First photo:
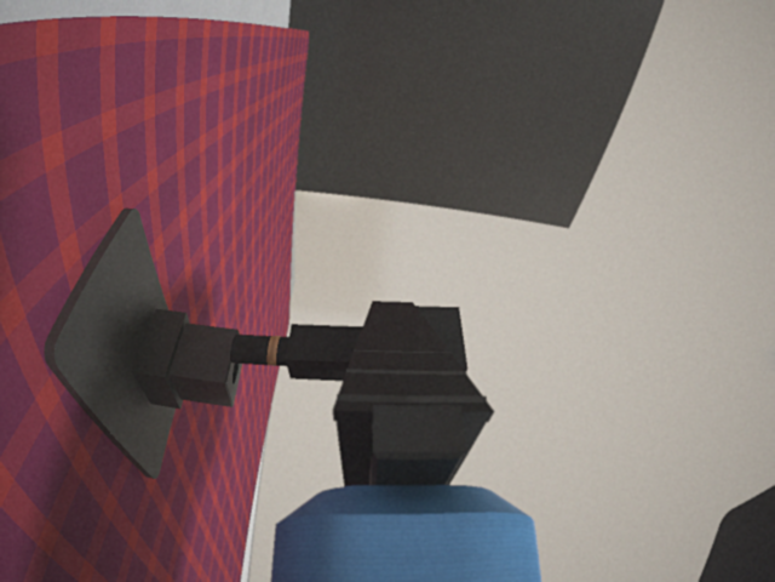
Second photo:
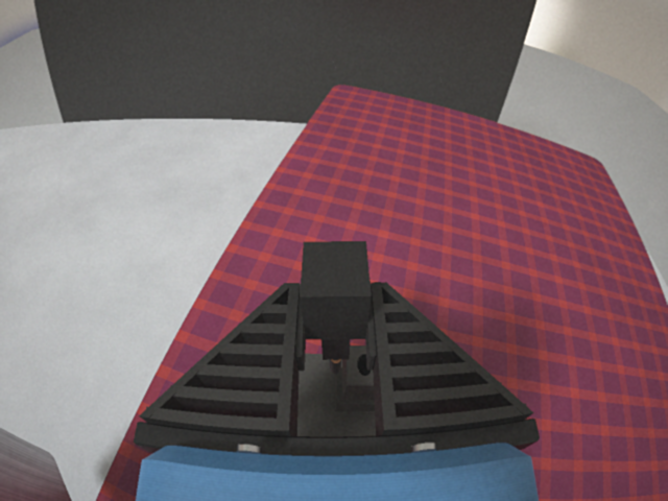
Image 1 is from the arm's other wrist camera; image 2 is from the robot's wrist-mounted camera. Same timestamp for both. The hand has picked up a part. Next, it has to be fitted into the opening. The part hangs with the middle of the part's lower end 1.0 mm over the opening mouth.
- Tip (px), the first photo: (233, 348)
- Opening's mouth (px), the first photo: (236, 368)
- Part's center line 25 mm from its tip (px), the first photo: (334, 353)
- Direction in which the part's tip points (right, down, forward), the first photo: [-1.00, -0.03, -0.04]
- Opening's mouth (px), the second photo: (364, 364)
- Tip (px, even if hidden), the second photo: (335, 364)
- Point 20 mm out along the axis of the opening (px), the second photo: (374, 338)
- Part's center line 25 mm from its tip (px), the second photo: (335, 329)
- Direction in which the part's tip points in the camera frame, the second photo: [0.01, 0.68, 0.73]
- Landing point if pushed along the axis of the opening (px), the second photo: (335, 365)
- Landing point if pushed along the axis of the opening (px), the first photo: (230, 347)

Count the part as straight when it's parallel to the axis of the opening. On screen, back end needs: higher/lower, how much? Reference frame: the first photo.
Lower, 3°

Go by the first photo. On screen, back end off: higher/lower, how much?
Higher, 3°

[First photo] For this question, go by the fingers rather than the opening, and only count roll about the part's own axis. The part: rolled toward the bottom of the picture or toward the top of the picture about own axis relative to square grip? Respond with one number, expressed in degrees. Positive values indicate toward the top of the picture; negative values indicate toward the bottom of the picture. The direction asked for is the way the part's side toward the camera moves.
0

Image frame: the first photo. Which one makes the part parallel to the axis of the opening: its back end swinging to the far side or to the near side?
Far side

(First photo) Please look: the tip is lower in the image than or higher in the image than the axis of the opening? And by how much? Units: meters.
0.005 m higher

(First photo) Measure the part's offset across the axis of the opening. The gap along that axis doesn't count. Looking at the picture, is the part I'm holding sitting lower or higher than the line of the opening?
higher

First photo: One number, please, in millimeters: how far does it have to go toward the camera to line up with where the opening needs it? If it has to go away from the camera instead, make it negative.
-9 mm
